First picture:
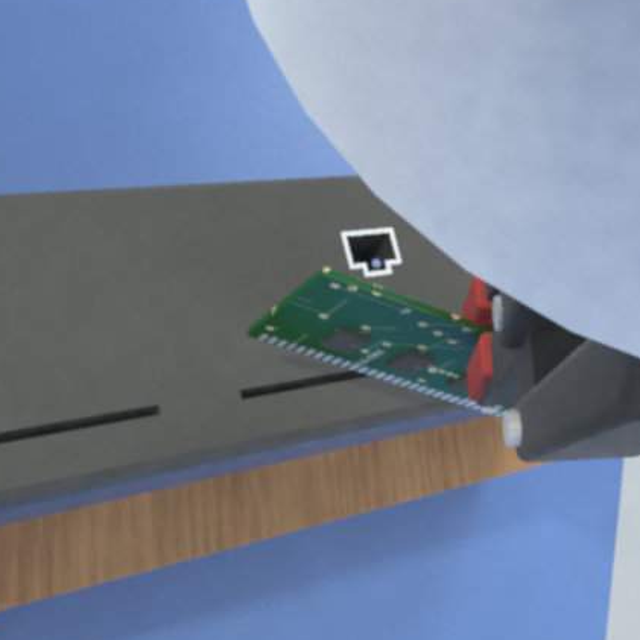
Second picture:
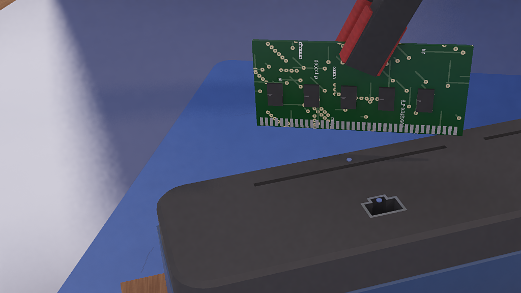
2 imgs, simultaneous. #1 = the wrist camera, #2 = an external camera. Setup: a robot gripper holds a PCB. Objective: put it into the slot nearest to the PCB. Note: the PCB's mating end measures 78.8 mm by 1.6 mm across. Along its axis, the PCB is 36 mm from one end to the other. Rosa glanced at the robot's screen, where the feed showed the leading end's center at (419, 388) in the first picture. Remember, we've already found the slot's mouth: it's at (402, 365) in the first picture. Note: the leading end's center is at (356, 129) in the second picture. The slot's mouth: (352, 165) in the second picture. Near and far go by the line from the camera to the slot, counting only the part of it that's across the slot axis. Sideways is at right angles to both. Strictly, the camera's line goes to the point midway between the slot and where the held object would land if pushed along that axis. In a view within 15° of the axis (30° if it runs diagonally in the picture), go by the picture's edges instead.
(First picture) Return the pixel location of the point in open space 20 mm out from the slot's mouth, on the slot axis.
(450, 342)

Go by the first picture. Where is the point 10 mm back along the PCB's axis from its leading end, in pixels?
(444, 377)

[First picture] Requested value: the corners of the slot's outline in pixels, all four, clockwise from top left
(245, 389), (531, 338), (533, 346), (247, 398)

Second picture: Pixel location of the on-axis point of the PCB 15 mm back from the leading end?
(357, 95)

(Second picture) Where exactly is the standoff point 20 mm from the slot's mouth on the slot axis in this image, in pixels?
(354, 120)

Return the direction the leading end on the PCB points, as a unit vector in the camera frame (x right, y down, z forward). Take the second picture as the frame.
[0.05, 0.85, 0.52]

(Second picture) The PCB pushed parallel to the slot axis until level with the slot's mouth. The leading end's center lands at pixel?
(356, 153)

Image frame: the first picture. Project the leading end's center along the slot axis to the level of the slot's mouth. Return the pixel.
(394, 399)

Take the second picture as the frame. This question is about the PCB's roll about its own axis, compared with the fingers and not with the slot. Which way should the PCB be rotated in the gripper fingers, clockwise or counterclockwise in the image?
Counterclockwise

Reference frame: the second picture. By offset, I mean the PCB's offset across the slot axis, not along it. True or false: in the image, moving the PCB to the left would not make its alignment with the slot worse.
True

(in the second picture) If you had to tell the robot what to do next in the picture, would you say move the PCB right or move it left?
I'd say move it left.

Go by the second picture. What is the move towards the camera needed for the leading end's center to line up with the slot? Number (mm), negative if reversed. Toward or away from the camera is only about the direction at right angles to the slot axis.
+8.3

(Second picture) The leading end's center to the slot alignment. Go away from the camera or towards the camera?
Towards

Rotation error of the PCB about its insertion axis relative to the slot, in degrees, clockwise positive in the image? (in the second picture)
+26

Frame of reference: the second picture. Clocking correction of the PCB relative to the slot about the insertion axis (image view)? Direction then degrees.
CCW 26 deg
